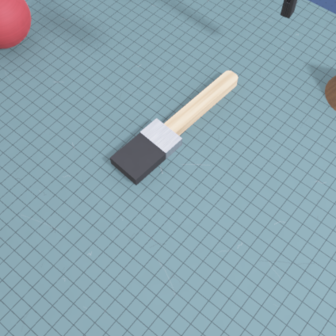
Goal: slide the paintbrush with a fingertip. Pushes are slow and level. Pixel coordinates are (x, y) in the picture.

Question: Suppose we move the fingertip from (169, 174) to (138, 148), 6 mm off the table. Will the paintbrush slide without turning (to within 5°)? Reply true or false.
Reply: false
